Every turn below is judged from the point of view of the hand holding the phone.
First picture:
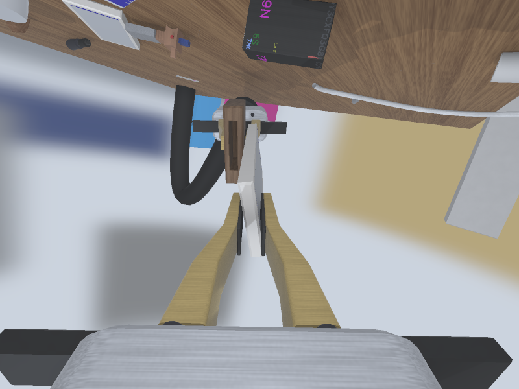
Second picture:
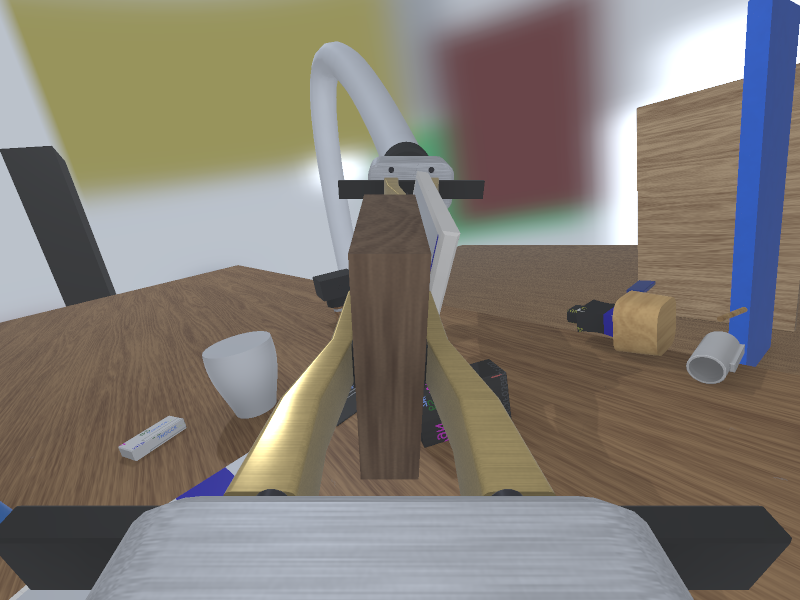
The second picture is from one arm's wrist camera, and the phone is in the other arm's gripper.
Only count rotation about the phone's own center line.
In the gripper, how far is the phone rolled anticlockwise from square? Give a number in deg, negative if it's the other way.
8.4
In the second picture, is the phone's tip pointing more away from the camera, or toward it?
Toward
